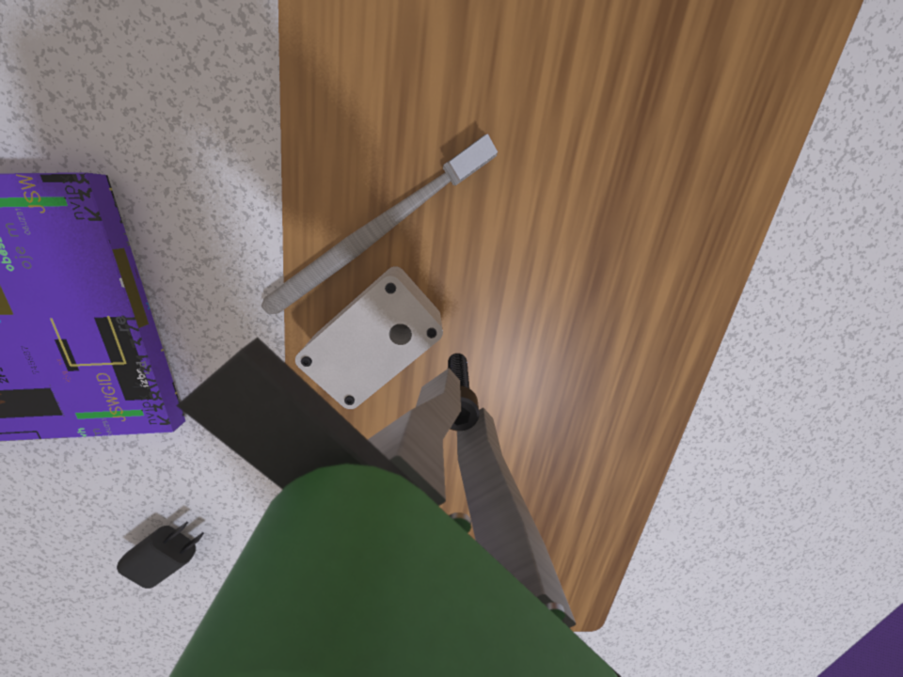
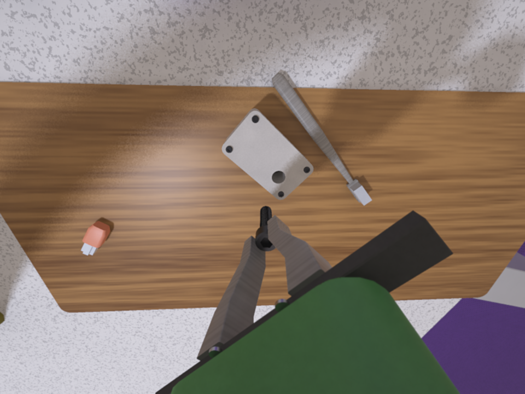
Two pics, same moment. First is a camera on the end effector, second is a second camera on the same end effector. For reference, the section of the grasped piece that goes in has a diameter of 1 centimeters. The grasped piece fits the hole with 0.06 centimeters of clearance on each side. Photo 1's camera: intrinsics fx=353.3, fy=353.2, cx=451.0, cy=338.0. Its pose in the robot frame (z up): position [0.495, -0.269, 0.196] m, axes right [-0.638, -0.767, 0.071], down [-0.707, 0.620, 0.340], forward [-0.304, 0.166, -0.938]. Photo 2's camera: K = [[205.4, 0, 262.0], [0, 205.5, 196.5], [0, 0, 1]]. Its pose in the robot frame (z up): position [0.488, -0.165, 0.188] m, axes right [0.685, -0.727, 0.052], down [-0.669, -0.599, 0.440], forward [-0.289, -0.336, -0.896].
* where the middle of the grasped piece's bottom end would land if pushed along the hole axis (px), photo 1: (456, 358)
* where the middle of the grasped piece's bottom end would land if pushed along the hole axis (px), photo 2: (265, 209)
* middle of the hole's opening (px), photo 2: (278, 177)
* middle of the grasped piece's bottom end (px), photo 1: (457, 361)
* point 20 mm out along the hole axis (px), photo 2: (281, 187)
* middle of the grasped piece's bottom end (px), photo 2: (265, 210)
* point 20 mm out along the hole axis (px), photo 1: (397, 349)
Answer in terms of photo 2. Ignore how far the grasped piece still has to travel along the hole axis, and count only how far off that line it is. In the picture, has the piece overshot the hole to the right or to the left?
It has overshot to the left.
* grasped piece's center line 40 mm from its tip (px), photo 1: (458, 405)
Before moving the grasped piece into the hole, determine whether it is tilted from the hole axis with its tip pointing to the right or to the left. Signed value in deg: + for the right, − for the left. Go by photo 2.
2
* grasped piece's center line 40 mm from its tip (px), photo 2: (266, 236)
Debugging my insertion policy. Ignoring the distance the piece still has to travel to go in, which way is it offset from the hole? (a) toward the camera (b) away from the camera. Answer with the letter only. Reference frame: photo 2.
b
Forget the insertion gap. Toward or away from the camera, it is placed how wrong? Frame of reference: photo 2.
Too far away from the camera
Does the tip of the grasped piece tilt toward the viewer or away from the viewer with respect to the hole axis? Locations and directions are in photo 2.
away
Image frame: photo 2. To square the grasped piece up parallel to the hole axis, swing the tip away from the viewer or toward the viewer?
toward
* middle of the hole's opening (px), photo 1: (400, 334)
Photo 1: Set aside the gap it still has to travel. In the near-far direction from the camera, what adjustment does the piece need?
Move it nearer the camera.
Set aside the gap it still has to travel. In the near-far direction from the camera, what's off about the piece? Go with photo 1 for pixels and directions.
It's too far from the camera.
